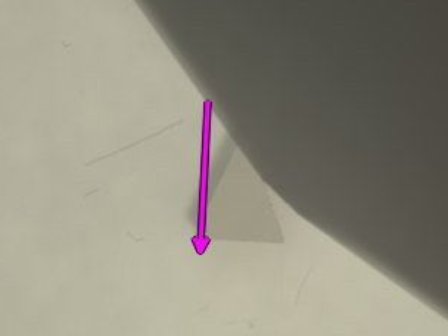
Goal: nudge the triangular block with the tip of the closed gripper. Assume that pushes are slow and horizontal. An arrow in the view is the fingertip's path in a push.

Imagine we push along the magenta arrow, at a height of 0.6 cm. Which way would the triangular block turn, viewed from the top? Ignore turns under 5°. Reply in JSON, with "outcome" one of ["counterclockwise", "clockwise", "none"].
{"outcome": "counterclockwise"}
